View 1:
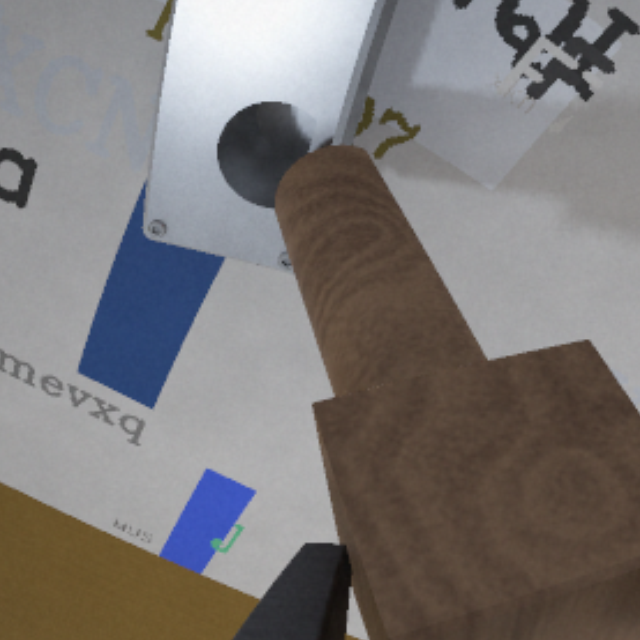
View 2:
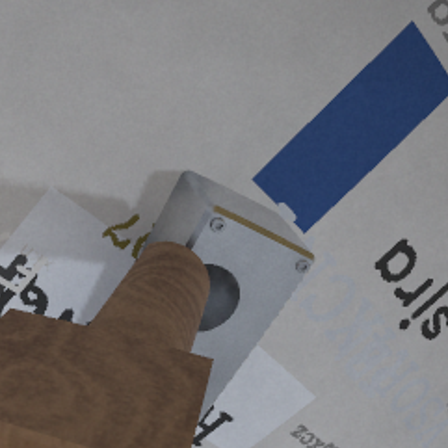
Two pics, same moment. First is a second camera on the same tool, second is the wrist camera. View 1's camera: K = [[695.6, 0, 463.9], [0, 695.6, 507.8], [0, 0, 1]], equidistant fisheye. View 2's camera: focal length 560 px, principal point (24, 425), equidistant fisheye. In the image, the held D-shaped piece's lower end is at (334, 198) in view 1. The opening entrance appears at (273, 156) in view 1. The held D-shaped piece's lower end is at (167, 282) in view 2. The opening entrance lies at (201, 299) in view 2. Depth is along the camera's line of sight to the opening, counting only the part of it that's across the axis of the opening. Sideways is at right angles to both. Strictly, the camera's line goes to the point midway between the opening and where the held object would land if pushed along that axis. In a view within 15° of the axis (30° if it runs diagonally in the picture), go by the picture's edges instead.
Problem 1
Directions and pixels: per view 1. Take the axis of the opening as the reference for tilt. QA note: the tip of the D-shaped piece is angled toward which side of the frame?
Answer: Left

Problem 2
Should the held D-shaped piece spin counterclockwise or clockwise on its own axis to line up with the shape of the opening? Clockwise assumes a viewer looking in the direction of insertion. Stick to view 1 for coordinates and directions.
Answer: clockwise

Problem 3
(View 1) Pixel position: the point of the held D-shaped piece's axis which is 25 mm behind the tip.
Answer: (359, 252)

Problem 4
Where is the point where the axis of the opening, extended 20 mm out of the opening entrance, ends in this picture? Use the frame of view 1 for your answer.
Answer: (249, 187)

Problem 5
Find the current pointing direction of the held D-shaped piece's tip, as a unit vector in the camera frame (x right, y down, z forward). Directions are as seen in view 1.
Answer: [-0.35, -0.79, 0.51]

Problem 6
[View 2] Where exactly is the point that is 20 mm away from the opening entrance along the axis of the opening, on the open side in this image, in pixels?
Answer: (216, 331)

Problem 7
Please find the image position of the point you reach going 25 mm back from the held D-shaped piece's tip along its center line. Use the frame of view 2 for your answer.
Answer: (152, 310)

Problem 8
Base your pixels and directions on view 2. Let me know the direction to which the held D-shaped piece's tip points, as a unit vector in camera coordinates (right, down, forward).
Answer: [0.39, -0.55, 0.74]

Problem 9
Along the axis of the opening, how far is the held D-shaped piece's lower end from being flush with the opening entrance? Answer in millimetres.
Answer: 6 mm

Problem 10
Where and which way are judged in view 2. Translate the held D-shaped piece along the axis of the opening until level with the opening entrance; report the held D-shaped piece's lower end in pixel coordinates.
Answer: (163, 273)

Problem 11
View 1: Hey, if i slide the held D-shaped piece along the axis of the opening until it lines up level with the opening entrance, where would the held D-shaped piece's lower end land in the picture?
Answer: (339, 188)

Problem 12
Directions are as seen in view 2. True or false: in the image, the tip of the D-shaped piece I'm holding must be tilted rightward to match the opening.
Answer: False

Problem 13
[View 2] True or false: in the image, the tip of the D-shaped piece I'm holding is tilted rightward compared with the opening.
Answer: True
